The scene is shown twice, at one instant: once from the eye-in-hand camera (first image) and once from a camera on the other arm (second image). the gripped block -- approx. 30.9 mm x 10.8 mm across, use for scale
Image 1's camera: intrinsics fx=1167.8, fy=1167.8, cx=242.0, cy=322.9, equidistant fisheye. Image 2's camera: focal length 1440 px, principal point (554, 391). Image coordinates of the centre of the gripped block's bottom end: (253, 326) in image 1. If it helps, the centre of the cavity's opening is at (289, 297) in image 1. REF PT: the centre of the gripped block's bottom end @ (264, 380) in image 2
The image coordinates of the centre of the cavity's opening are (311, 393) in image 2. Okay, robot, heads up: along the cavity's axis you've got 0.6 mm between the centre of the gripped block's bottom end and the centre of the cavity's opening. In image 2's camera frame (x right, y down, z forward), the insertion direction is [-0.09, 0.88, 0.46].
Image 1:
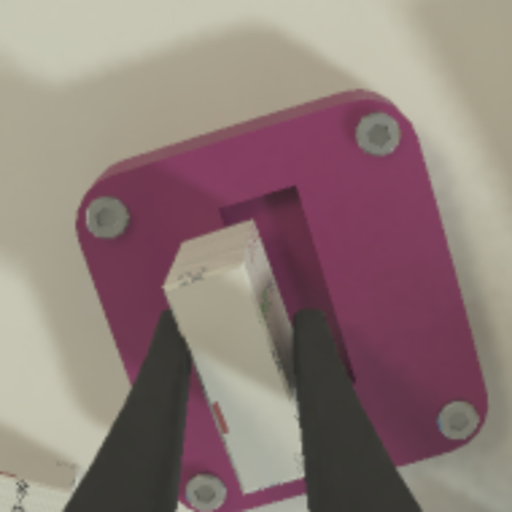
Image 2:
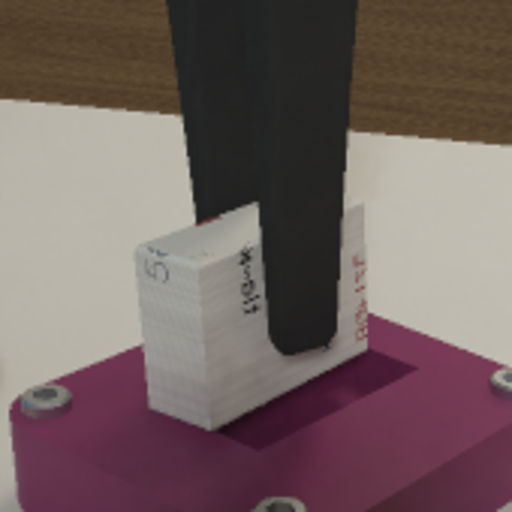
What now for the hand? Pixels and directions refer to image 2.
Tilt the gripped block's rear end 3° right, pivoting on its leading end. Move the gripped block 6.2 mm right and 2.6 mm to the near side. Then slide it straight in.
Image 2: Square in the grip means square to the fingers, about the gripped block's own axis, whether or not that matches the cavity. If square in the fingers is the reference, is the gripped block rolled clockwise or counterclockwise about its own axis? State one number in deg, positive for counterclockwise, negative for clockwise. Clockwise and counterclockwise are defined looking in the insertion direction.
19
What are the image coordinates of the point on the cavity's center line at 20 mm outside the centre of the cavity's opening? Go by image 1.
(293, 340)
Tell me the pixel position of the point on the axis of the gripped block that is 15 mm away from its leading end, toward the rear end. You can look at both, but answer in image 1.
(246, 362)
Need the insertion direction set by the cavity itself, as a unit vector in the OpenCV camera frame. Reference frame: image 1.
[0.01, -0.30, 0.95]
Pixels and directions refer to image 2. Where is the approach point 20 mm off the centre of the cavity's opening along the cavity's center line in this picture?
(312, 254)
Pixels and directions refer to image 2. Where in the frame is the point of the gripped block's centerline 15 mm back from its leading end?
(257, 276)
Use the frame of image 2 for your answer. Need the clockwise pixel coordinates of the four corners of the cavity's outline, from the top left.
(192, 420), (356, 343), (419, 368), (258, 451)
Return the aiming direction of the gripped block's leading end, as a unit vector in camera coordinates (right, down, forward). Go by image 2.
[-0.03, 0.90, 0.44]
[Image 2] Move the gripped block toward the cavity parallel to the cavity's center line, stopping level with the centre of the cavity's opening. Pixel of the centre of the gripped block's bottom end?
(264, 384)
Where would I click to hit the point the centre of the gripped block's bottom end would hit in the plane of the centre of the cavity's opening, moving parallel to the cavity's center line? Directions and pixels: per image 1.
(253, 324)
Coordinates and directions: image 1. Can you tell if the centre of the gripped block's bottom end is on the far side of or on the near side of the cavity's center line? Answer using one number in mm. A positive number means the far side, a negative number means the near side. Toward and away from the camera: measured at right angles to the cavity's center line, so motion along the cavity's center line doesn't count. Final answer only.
4.0
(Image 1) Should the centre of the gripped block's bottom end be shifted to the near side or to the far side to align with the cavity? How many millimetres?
4.0 mm to the near side
